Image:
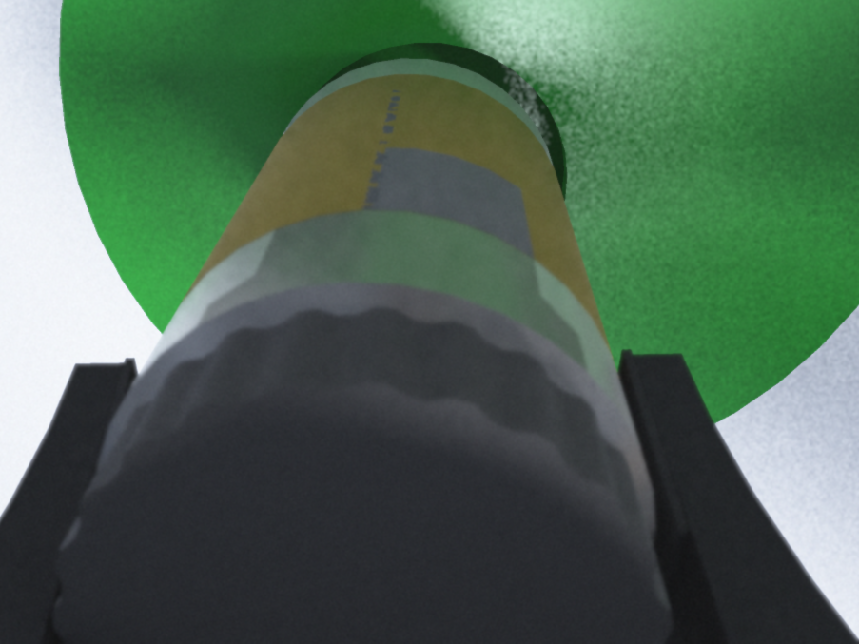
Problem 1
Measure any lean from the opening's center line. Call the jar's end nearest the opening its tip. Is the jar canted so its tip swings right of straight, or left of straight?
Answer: Right
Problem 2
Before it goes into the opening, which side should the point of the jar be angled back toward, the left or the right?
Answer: It should be angled back toward the left.
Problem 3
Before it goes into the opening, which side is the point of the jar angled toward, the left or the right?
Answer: It's angled toward the right.
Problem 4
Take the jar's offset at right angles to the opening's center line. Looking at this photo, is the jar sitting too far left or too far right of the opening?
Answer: It's sitting too far left.
